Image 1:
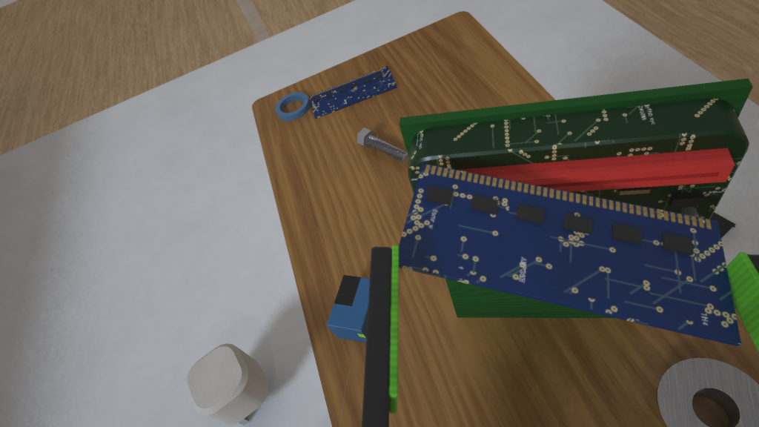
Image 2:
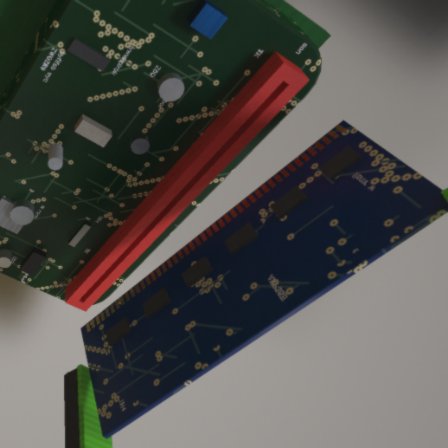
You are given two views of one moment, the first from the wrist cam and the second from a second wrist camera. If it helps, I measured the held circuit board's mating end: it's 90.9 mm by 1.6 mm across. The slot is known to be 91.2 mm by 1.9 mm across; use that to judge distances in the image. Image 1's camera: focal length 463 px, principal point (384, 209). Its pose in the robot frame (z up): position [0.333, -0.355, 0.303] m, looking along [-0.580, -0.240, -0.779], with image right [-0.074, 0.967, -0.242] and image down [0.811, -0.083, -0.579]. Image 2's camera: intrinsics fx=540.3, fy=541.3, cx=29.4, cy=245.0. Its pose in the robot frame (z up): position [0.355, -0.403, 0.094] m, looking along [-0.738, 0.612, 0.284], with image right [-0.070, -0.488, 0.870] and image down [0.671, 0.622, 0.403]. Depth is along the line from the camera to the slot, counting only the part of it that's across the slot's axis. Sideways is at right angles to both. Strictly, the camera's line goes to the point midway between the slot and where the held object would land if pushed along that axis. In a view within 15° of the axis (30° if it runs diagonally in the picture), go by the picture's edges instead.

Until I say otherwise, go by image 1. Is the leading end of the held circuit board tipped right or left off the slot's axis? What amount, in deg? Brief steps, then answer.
Leading end at (562, 191)
30 mm back along its center line: (558, 272)
If it were straight, that would be at (574, 276)
The difference has a component of 15.9 px left
At about 3.79 px/mm, that's 15.9 / 3.79 = 4.2 mm
Its back end leans asin(4.2 / 30) = 8° that way, so its leading end points right
Final answer: right, 8°
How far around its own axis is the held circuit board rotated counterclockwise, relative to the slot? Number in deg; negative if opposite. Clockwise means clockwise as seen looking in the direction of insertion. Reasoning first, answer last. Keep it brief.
Across its leading end, its midline runs from (429, 165) to (708, 220)
Matched to the slot, that would run from (430, 186) to (723, 198)
So it's rolled about 14° clockwise
Final answer: -14
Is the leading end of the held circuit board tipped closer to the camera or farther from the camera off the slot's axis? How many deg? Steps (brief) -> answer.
Leading end at (562, 191)
30 mm back along its center line: (558, 272)
If it were straight, that would be at (574, 276)
The difference has a component of 3.7 px closer to the camera
At about 1.67 px/mm, that's 3.7 / 1.67 = 2.2 mm
Its back end leans asin(2.2 / 30) = 4° that way, so its leading end points farther from the camera
Final answer: farther, 4°
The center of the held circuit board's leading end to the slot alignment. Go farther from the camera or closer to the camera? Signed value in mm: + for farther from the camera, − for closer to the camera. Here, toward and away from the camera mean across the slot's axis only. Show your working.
Image 1: leading end at (562, 191), slot at (565, 184)
Image 2: leading end at (198, 237), slot at (165, 211)
Let g be the gap along the axis, d the offset away from image 1's camera, and s the offset to the right in image 1
s ≈ -1.1 mm
In image 1 it looks 2.1 mm out along the axis: 0.79 g + 0.61 d = 2.1
In image 2 it looks 9.1 mm out along the axis: 0.62 g - 0.51 d + 0.6 s = 9.1
Solving: g = 9.0 mm, d = -8.2 mm
Final answer: 8.2
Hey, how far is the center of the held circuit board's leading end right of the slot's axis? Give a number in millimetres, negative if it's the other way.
-1.1
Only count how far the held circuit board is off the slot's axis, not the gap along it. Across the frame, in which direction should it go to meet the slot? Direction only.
right
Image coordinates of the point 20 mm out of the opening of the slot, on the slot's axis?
(572, 234)
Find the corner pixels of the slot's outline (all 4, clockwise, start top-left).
(437, 191), (712, 172), (710, 176), (438, 195)
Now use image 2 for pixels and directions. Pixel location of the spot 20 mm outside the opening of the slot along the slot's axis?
(176, 256)
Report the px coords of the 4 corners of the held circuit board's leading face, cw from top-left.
(85, 323), (334, 126), (338, 130), (89, 326)
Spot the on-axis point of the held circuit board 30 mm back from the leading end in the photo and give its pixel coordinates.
(239, 308)
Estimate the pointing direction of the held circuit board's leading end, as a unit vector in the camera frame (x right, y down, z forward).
[-0.07, -0.57, 0.82]
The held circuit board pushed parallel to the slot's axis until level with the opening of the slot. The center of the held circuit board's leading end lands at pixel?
(192, 217)
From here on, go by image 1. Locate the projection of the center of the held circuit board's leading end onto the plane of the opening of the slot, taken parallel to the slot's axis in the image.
(559, 170)
